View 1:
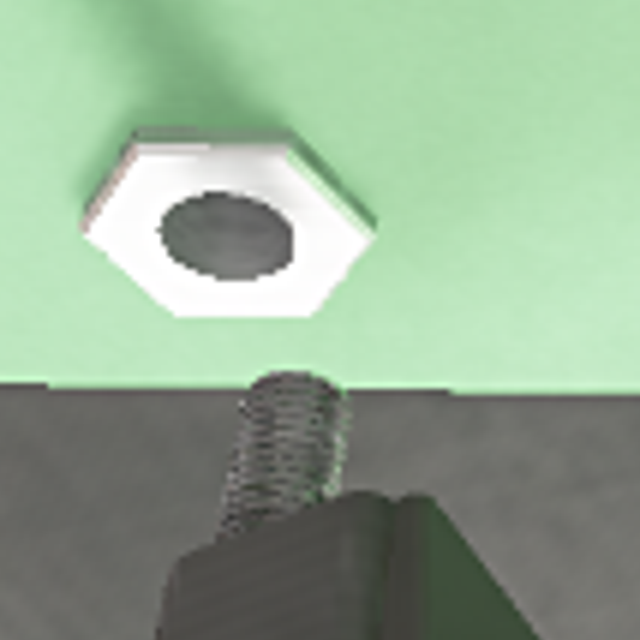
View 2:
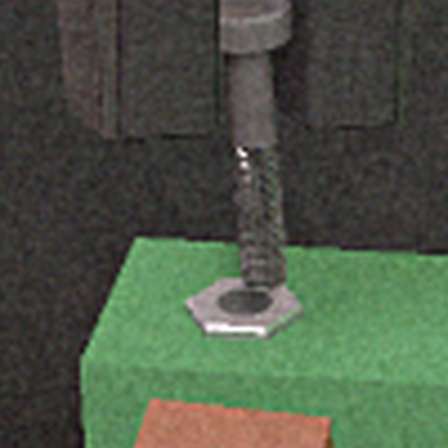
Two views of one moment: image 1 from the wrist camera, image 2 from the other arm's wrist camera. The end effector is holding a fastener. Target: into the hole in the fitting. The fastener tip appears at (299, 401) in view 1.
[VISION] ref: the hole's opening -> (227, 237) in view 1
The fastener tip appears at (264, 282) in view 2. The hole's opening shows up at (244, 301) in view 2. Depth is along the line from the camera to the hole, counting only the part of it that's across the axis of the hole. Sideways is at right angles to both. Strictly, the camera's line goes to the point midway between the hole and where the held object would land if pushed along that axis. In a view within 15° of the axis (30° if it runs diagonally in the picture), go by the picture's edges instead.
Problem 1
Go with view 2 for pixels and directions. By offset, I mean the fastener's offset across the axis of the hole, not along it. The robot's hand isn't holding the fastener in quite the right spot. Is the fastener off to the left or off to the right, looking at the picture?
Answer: It's off to the right.

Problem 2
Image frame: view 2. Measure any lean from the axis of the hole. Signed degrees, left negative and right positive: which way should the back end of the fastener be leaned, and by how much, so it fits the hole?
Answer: +3°

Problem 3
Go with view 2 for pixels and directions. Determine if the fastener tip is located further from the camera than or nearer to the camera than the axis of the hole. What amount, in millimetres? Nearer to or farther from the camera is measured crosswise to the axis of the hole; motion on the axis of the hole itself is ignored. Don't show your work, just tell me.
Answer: nearer, 6 mm

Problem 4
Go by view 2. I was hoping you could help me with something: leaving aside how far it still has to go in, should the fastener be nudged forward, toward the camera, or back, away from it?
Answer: back

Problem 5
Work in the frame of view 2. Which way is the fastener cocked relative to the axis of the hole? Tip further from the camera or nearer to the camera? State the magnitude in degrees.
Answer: nearer, 1°
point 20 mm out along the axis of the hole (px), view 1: (179, 573)
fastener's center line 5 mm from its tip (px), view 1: (283, 482)
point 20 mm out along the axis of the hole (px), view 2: (240, 141)
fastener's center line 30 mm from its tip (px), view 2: (245, 26)
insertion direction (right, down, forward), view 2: [-0.04, 0.89, 0.45]
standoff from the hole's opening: 6 mm
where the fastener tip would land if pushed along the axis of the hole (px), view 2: (265, 326)
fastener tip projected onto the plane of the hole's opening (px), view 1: (309, 312)
